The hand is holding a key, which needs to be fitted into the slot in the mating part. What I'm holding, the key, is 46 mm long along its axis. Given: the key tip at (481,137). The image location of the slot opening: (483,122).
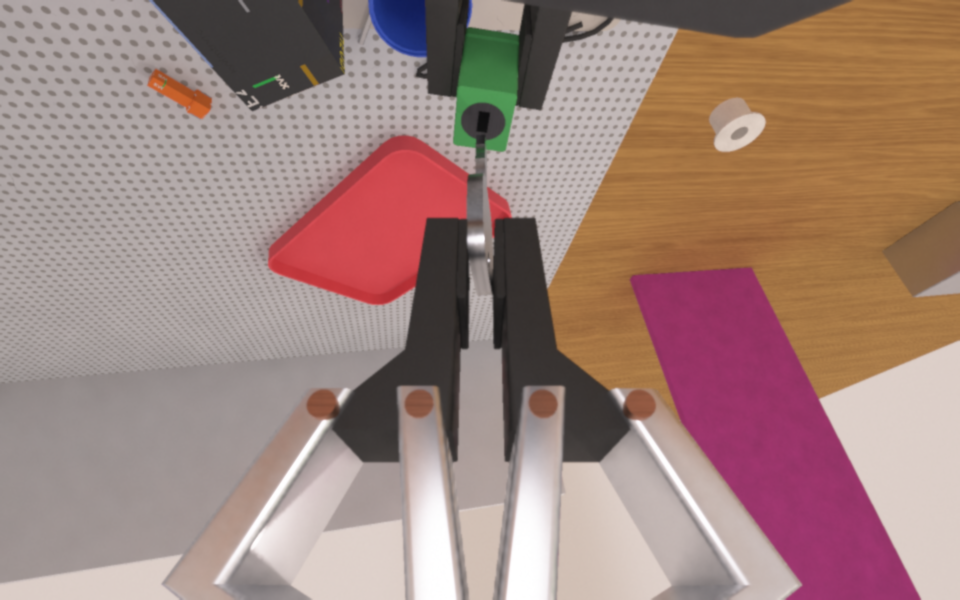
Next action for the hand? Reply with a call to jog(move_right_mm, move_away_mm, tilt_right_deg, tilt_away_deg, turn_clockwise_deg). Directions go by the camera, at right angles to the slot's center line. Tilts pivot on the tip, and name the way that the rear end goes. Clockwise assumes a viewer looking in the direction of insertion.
jog(0.1, -1.8, -4, 0, 13)
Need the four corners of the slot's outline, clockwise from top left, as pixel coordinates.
(478,110), (490,112), (487,133), (476,131)
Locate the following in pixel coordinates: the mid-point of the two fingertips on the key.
(481,251)
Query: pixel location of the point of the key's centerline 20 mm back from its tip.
(481,192)
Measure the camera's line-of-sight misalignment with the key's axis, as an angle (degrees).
40
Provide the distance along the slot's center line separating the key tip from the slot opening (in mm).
4.1
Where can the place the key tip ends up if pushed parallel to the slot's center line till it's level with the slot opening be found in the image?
(482,127)
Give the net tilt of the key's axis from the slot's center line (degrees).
4
